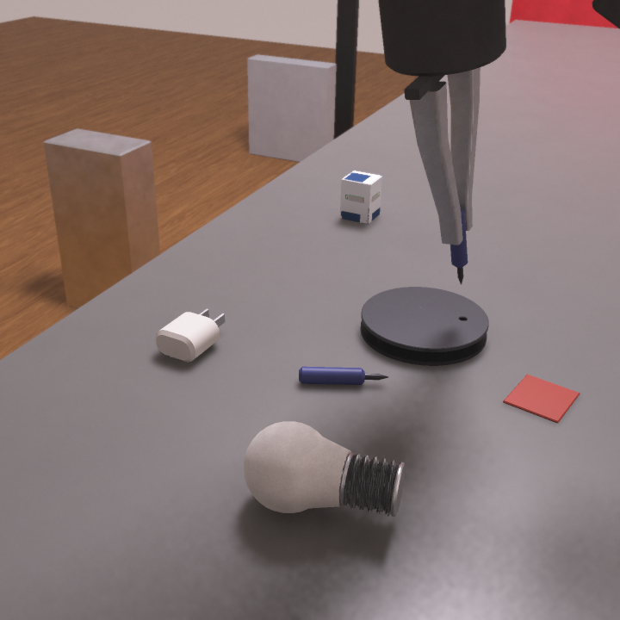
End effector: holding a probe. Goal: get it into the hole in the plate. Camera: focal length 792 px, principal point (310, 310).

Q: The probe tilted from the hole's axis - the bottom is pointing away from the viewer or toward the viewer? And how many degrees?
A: 6 deg away
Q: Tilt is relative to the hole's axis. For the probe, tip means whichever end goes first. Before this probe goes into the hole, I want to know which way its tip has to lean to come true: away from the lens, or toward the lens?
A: Toward the lens
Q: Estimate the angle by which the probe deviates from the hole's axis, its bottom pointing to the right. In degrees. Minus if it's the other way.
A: +9
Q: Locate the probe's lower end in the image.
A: (461, 284)
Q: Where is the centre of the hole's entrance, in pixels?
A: (463, 318)
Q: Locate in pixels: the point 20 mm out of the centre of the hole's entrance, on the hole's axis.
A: (466, 291)
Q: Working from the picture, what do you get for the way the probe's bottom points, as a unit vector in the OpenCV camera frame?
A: [0.16, 0.83, 0.54]
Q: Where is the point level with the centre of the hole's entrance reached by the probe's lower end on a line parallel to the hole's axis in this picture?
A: (457, 317)
